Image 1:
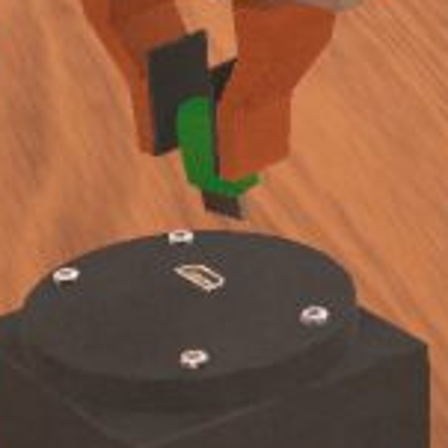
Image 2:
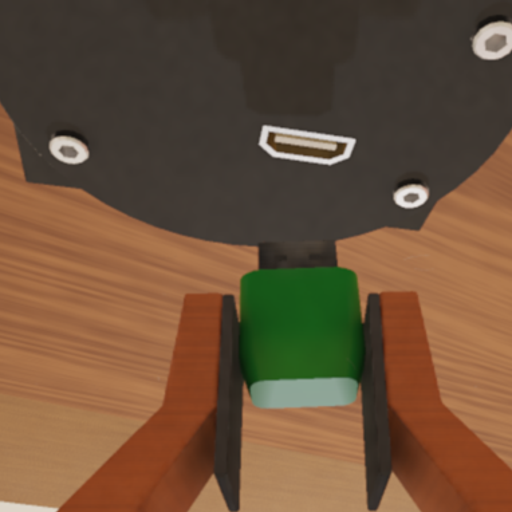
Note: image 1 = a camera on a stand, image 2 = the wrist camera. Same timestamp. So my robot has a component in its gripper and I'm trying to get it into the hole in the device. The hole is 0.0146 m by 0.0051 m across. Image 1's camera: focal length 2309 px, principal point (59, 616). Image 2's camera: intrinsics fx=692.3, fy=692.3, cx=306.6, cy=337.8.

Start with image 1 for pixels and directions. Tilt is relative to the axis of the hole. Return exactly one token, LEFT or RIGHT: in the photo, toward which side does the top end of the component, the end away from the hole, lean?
LEFT

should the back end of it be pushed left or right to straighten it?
right

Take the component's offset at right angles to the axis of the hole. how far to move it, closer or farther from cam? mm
closer, 6 mm

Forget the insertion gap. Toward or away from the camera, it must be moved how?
Toward the camera

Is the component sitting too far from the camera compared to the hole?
Yes

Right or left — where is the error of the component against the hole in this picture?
Right

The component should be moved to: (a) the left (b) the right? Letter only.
a

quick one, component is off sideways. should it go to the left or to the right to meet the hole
to the left

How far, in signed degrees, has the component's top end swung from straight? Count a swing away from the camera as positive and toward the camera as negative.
-5°

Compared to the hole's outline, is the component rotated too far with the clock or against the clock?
against

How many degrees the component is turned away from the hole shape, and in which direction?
12° counterclockwise

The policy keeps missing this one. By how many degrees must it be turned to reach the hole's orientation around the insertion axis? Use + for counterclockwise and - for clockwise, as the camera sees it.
-12°
